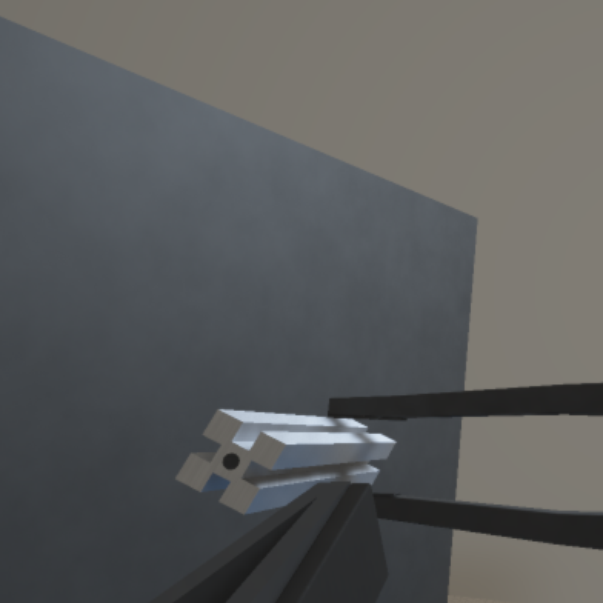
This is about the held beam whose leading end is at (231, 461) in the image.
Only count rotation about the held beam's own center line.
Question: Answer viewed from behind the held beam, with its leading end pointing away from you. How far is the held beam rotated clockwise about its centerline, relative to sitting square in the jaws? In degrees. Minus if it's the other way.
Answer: -25
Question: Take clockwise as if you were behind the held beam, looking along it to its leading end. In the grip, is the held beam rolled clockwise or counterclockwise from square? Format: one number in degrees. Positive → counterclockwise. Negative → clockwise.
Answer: 25
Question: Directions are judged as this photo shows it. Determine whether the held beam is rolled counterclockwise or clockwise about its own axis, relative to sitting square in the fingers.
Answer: clockwise
